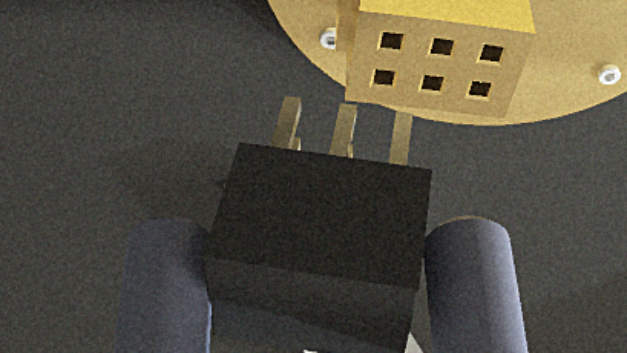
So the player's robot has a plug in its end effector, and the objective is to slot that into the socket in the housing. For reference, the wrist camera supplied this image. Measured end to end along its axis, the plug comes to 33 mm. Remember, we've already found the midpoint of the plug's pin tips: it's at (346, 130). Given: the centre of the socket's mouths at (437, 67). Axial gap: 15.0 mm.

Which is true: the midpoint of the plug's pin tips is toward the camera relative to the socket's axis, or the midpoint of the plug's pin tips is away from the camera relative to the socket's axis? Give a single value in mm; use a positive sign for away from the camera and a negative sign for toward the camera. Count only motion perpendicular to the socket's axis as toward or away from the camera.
-1.6
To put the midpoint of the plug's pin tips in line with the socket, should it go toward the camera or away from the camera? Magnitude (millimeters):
1.6 mm away
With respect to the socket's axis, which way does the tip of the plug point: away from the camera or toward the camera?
Away
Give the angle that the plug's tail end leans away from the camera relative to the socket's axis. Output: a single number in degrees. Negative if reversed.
-4.2
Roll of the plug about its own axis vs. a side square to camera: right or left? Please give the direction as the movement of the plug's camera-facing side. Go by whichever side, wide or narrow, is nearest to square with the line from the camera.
Left
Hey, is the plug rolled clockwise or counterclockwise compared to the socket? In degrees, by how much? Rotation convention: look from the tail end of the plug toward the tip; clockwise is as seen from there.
4.1° counterclockwise
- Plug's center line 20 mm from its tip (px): (324, 235)
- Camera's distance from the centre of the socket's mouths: 13.2 cm
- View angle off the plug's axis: 44.1°
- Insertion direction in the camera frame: [0.06, -0.82, 0.56]
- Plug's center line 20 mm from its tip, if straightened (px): (342, 242)
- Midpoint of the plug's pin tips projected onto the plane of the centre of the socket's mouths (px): (348, 61)
